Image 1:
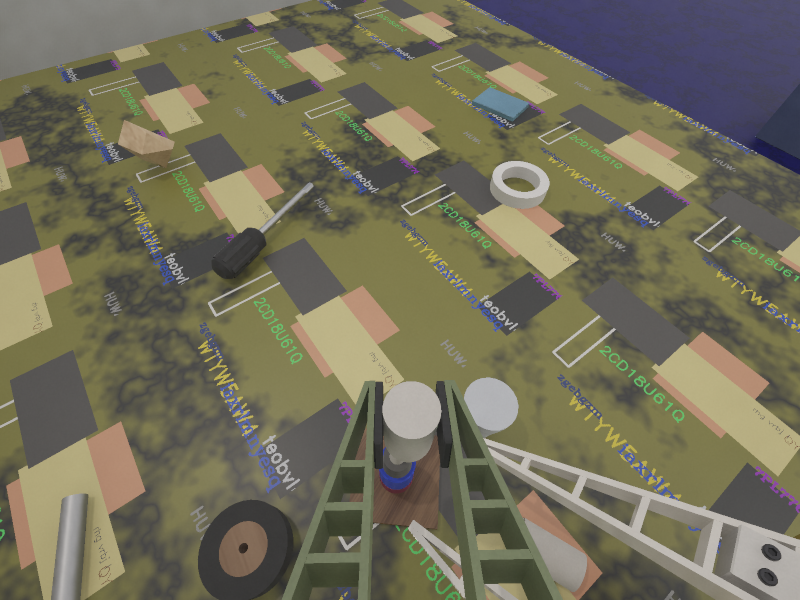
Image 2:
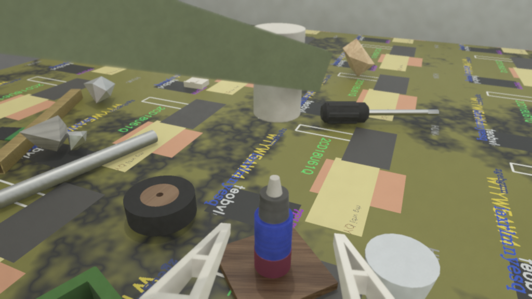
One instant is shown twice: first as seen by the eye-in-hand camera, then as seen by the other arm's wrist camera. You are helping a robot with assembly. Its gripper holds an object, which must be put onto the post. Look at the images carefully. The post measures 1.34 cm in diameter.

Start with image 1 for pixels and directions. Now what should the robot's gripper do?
Move the object 3.2 mm to the left and 1.9 mm toward the top of the picture. Then push it straight on.
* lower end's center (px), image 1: (408, 436)
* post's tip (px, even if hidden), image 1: (397, 452)
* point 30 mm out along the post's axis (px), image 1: (398, 431)
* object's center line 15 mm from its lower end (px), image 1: (409, 424)
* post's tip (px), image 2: (274, 177)
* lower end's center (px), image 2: (276, 112)
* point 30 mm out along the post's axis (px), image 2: (276, 109)
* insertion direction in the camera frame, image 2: [-0.01, 0.87, 0.49]
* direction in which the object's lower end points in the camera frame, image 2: [-0.01, 0.87, 0.49]
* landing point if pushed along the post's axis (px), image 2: (274, 182)
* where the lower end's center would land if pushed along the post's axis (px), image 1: (405, 457)
